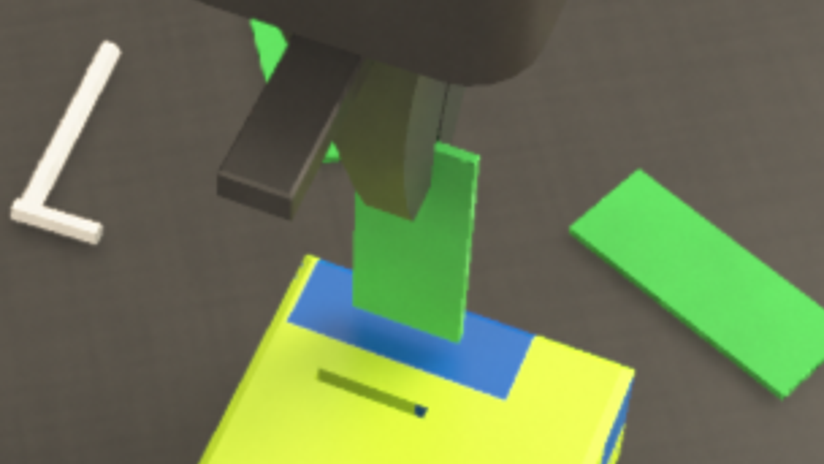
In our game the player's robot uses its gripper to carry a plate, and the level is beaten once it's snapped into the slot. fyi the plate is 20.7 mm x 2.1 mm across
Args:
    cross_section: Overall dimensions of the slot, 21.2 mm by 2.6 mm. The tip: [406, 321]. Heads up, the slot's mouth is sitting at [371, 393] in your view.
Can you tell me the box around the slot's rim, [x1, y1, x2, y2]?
[313, 367, 429, 419]

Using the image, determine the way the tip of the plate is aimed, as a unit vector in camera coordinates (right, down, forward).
[0.05, 0.61, 0.79]

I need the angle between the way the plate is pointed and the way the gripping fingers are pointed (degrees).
0 degrees

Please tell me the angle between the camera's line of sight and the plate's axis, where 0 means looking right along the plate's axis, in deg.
33 degrees

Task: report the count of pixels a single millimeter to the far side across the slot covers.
4.8

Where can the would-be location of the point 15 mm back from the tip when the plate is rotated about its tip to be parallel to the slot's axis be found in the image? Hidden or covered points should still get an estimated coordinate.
[409, 274]

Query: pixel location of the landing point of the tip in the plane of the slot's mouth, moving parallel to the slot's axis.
[406, 329]

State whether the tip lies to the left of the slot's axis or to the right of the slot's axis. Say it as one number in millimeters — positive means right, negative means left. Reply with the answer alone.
5.7

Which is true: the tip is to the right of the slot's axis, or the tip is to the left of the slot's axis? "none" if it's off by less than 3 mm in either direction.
Right

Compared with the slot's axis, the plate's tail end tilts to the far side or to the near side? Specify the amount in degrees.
0 degrees

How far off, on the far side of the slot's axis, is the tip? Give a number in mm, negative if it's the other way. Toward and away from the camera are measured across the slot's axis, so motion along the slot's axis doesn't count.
14.0

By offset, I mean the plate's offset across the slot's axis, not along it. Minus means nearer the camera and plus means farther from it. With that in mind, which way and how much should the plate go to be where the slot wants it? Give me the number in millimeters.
-14.0 mm

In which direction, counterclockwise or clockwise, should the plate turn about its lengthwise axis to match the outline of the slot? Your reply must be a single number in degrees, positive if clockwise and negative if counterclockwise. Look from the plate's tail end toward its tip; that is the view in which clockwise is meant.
0

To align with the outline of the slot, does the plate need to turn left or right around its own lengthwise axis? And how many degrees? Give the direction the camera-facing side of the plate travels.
0 degrees

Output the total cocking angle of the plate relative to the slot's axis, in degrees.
0 degrees
